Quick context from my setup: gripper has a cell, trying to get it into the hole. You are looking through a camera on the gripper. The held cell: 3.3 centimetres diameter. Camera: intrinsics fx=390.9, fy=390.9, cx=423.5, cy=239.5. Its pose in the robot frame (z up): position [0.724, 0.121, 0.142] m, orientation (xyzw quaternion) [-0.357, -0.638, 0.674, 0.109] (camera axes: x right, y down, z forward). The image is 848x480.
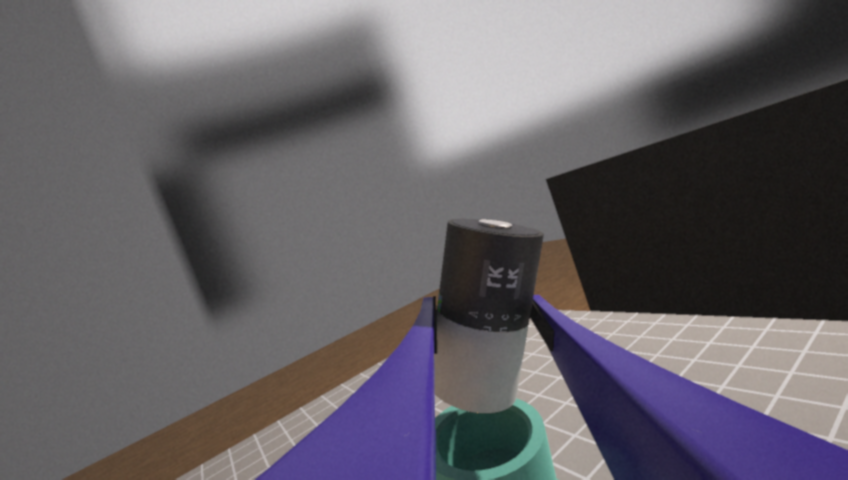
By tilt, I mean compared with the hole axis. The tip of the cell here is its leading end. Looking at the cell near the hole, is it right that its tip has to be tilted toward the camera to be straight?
Yes
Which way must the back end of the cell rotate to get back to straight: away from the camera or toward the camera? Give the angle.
Away from the camera, 2°
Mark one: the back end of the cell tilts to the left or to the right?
right
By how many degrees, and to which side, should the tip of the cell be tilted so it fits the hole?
21° to the right
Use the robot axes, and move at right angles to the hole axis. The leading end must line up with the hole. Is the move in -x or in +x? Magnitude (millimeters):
5.2 mm +x
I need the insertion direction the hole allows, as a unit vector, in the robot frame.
[0.02, -0.13, -0.99]
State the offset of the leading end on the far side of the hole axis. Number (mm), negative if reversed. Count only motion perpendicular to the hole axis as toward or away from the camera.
+7.3
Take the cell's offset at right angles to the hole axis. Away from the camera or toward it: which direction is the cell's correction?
Toward the camera.
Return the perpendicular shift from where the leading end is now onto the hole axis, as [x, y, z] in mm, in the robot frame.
[5.2, 5.1, -0.5]
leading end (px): [471, 386]
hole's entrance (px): [481, 431]
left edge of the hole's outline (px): [436, 442]
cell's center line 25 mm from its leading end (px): [480, 323]
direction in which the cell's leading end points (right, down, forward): [-0.11, 0.98, 0.18]
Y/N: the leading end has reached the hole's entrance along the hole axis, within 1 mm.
no
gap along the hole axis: 13.8 mm
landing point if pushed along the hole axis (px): [480, 419]
